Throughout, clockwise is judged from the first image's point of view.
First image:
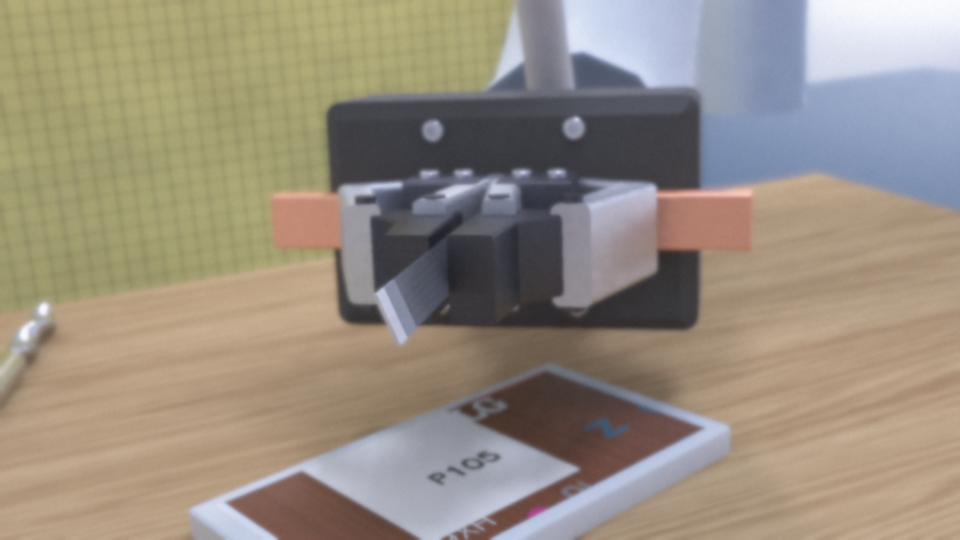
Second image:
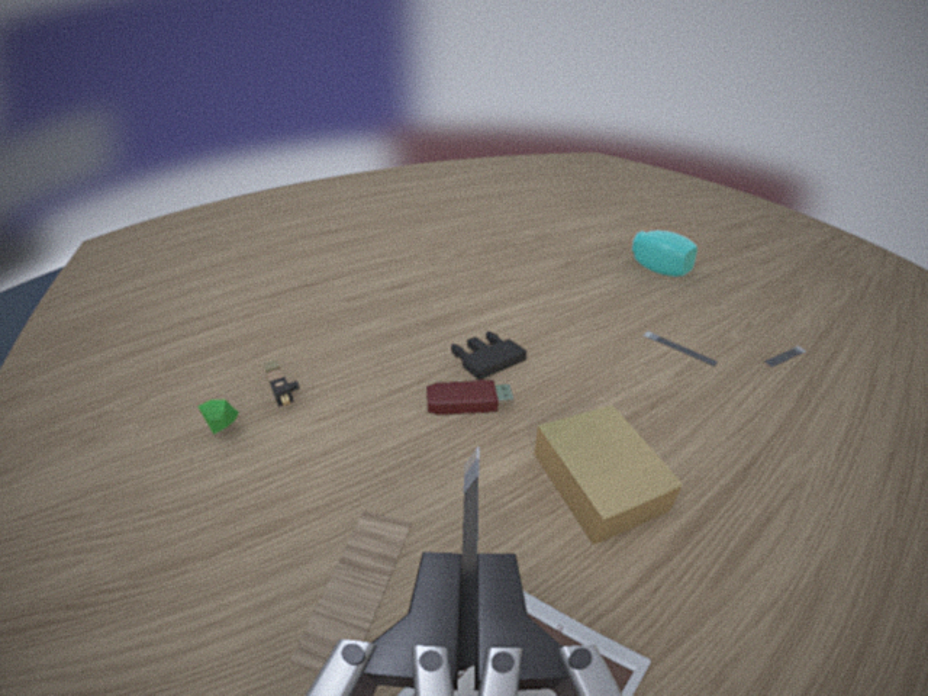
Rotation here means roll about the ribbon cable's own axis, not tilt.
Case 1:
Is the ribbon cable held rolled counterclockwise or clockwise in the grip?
Counterclockwise

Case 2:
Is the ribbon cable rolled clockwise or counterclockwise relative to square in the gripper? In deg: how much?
Counterclockwise, 22.6 deg
